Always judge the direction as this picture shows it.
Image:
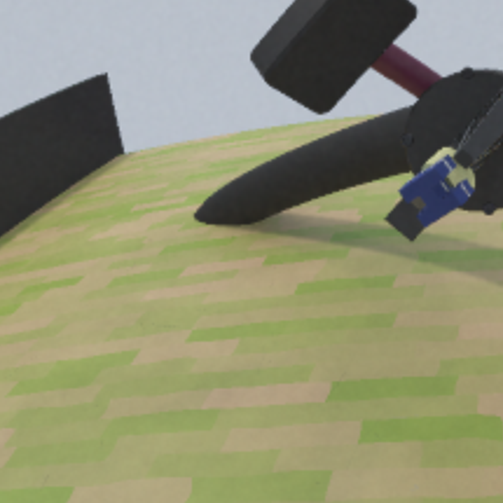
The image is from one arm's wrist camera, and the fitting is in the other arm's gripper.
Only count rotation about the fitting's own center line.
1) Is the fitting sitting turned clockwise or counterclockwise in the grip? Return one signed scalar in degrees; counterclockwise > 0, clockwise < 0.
-15
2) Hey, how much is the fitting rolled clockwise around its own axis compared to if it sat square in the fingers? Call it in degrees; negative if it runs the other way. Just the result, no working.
15
